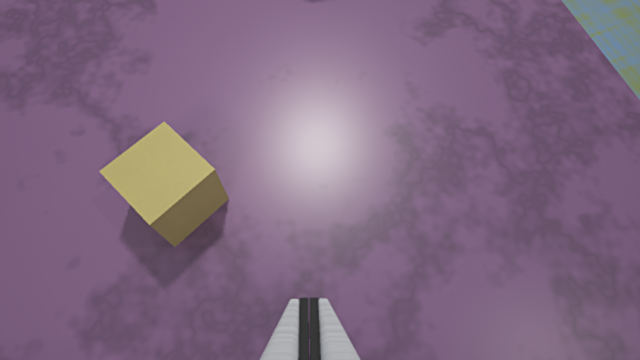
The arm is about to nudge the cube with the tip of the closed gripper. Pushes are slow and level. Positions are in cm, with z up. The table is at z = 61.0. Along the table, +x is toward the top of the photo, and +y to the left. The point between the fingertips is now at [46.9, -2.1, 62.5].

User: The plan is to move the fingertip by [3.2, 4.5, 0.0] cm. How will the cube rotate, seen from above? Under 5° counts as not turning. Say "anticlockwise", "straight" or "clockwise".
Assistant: clockwise

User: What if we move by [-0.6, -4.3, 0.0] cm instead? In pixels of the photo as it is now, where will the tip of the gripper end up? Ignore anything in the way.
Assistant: [486, 352]

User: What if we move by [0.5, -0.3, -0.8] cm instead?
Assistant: [320, 309]
